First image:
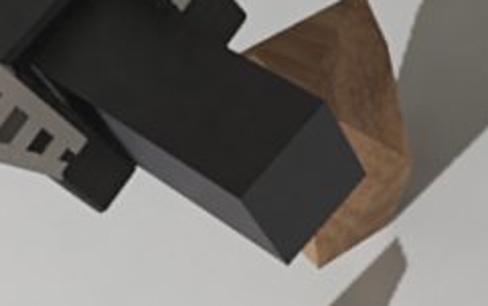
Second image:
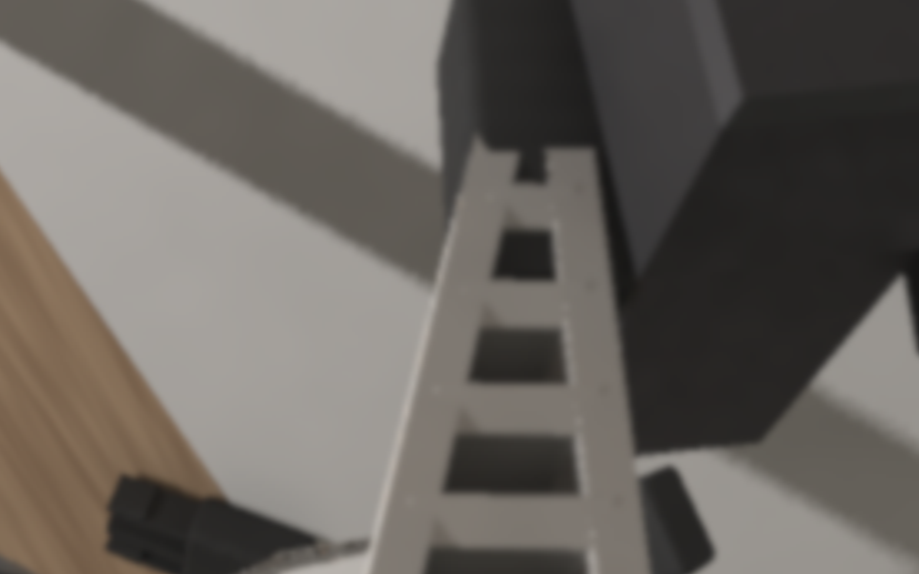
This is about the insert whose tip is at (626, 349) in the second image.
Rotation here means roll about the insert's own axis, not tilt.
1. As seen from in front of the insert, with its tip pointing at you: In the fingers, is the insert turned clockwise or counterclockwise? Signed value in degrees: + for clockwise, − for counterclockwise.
7
